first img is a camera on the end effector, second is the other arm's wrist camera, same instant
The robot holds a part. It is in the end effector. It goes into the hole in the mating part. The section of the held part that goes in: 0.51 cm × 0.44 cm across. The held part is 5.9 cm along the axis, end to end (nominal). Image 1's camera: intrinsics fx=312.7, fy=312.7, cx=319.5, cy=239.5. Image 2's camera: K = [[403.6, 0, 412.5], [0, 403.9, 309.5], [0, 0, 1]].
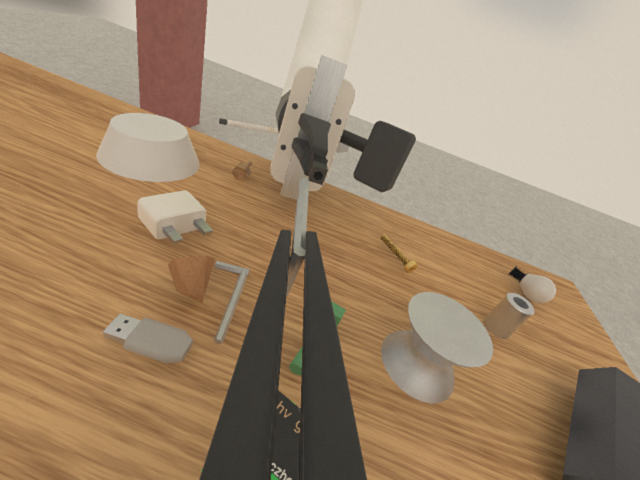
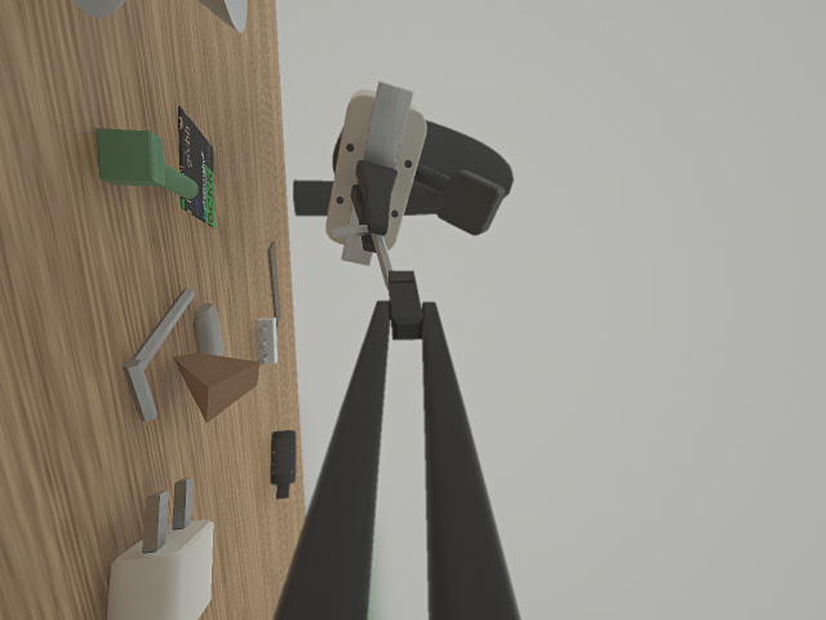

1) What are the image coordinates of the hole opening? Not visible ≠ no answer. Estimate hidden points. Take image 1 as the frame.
(318, 175)
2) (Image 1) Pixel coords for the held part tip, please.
(304, 181)
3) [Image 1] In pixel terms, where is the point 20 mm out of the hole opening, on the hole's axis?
(319, 191)
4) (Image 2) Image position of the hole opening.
(400, 280)
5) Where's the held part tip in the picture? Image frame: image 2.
(392, 286)
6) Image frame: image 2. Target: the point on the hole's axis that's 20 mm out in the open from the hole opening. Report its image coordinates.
(397, 255)
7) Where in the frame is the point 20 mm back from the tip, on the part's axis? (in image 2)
(385, 262)
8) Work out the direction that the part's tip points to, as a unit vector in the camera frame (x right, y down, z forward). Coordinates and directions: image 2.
[0.19, 0.53, -0.83]
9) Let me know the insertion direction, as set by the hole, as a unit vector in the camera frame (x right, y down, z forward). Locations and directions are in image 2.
[0.09, 0.53, -0.84]
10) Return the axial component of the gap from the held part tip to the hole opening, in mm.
8
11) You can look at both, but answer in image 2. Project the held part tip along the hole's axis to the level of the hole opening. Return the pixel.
(394, 298)
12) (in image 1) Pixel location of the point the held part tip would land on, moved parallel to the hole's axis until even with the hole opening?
(304, 175)
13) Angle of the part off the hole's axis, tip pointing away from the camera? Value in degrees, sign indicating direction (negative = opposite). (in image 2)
+1
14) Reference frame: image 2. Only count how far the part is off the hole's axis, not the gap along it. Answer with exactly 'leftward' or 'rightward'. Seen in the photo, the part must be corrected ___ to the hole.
rightward
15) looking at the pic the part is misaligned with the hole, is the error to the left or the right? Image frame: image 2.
to the left
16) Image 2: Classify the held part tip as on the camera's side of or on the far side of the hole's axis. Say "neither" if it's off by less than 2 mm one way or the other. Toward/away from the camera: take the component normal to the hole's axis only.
Far side
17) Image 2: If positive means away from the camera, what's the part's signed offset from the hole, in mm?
+7 mm
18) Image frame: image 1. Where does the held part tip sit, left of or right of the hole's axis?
Left
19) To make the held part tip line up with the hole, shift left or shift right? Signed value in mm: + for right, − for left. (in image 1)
+7
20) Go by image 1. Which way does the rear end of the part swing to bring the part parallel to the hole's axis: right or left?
Right
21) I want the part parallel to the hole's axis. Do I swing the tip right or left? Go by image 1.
Left
